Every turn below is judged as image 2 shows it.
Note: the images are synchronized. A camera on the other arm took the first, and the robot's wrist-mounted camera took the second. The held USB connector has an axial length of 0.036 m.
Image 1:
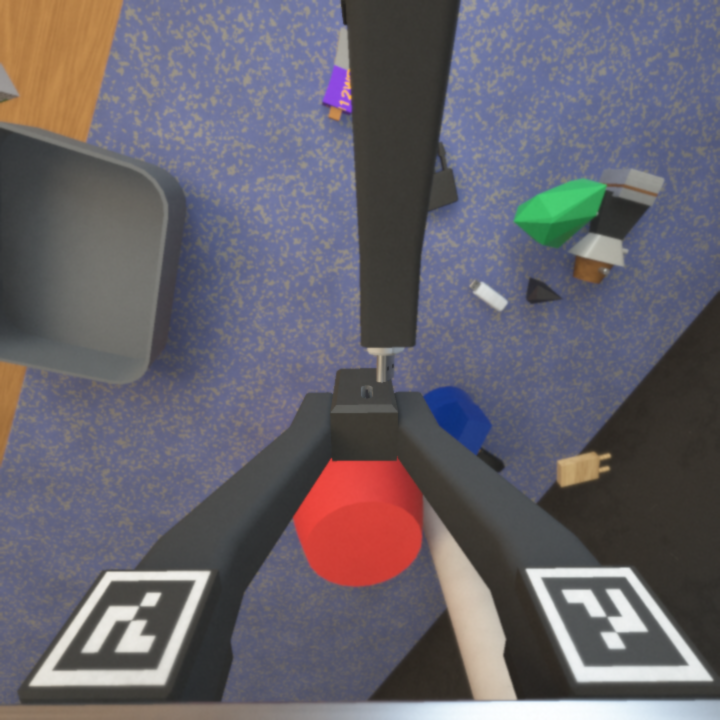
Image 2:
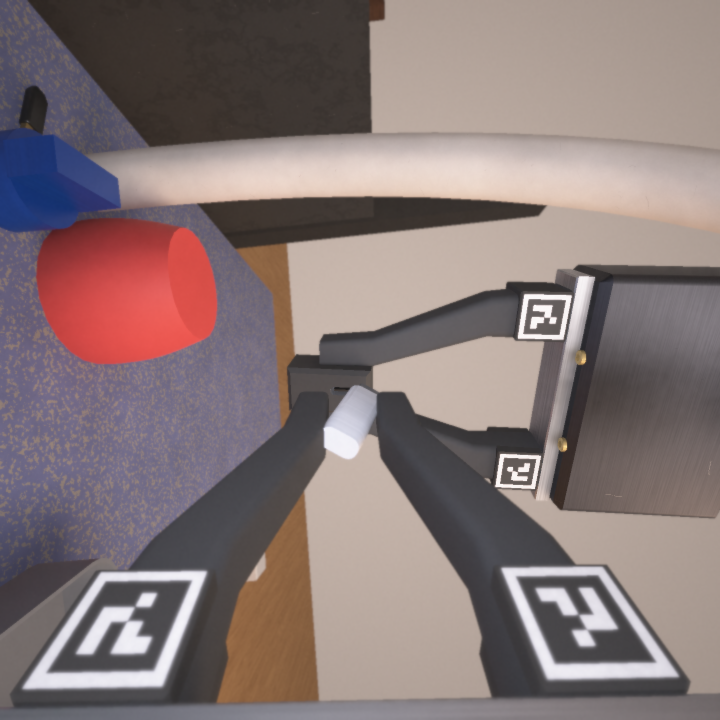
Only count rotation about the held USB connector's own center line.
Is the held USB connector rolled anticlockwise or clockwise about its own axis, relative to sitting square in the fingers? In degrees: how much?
24 degrees clockwise
